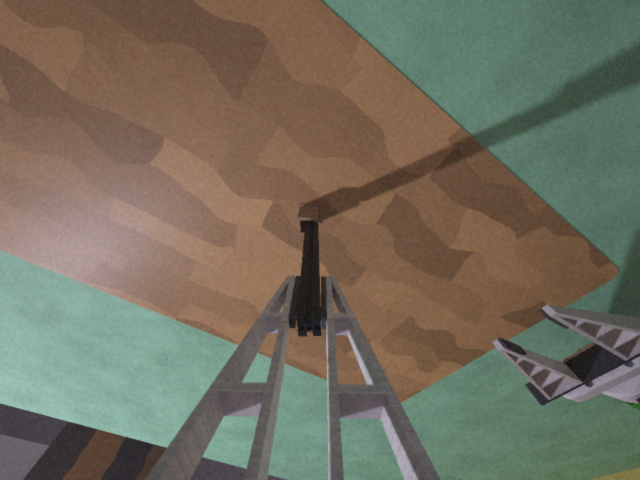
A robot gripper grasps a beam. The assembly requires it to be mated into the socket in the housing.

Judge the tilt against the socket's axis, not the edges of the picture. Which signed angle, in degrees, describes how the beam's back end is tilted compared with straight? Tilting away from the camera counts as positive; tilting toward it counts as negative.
-4.0°
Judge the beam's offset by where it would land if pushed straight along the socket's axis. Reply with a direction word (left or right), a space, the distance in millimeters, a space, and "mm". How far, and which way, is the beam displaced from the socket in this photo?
right 4.0 mm
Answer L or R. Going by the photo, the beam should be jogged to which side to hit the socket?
L
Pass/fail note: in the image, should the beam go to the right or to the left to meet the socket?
To the left
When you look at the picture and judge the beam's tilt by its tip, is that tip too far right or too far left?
The tip is too far left.
